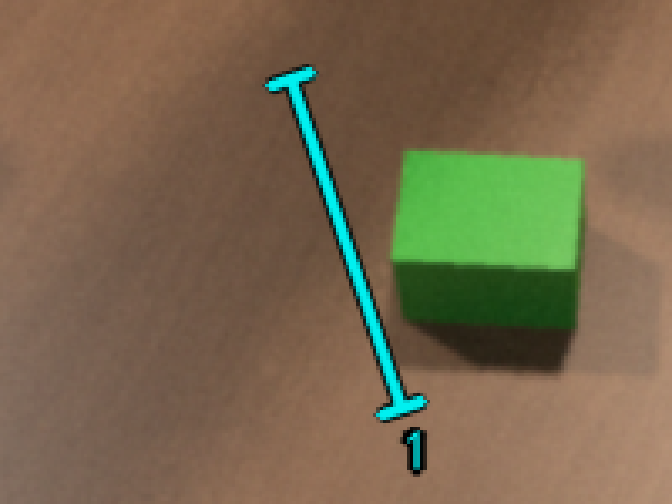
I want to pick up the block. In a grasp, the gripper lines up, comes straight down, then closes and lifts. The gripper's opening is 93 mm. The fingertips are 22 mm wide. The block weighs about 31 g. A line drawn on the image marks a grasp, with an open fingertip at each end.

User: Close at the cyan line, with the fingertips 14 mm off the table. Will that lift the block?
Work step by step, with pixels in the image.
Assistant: Open fingertips: [291, 79] and [401, 408]
Way in: clear.
The fingers overlap it by 15 mm from their tips.
They meet a corner or a slope.
That's too steep for friction to hold.
Answer: No
